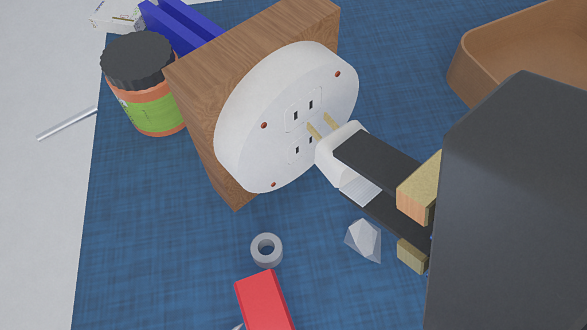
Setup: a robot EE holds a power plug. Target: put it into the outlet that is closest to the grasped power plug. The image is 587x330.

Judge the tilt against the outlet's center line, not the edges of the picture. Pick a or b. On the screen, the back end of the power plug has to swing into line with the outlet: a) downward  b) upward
b

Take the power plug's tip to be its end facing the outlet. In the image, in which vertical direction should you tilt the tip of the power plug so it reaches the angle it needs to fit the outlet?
Down

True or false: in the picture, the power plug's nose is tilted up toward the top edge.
True

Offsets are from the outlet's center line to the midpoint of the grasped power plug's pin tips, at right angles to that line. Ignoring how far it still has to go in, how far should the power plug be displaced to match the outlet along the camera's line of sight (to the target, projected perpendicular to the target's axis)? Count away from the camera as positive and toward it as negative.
+3.4 mm
